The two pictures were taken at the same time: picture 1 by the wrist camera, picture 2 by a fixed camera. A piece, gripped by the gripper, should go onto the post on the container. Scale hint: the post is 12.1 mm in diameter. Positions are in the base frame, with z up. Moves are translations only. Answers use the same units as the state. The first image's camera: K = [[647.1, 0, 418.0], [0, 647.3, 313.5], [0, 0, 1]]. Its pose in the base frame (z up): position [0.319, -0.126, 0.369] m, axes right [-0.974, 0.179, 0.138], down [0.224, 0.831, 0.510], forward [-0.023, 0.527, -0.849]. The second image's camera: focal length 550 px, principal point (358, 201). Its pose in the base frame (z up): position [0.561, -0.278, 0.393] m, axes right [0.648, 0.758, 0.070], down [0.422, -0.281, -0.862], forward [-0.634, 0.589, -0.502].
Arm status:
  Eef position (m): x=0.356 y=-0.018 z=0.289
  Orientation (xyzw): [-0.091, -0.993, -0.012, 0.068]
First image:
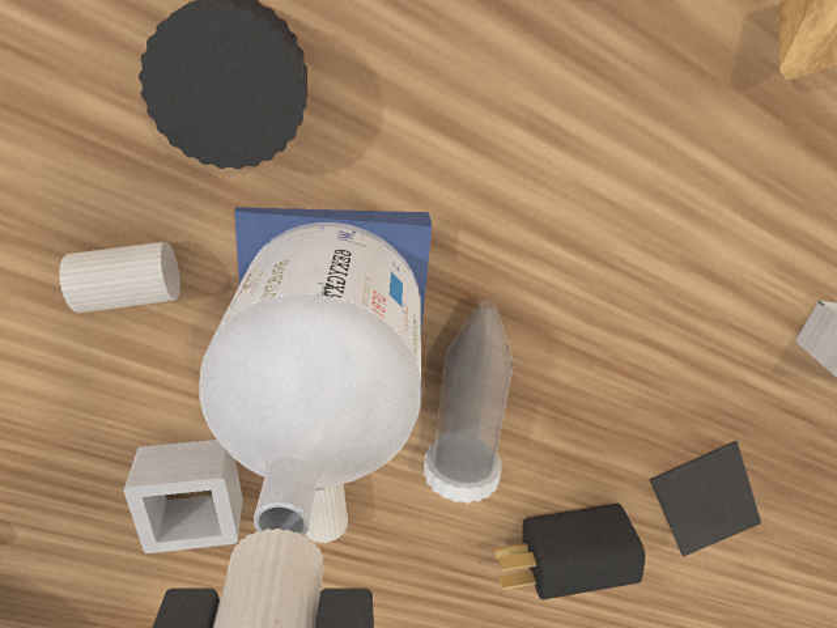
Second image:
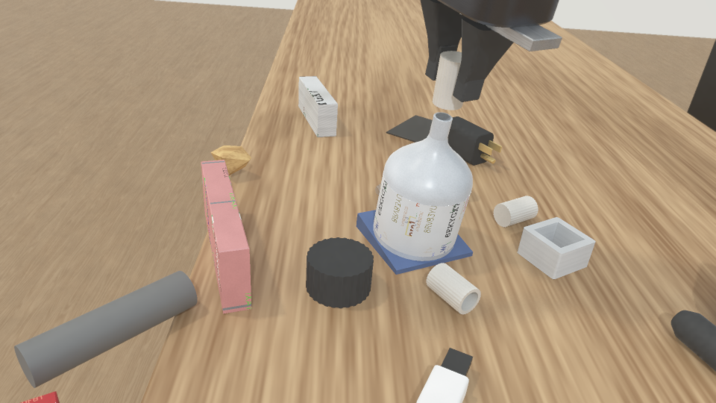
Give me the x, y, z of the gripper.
x=0.356 y=-0.018 z=0.289
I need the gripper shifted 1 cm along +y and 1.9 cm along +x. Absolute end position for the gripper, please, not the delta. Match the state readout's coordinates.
x=0.375 y=-0.008 z=0.289
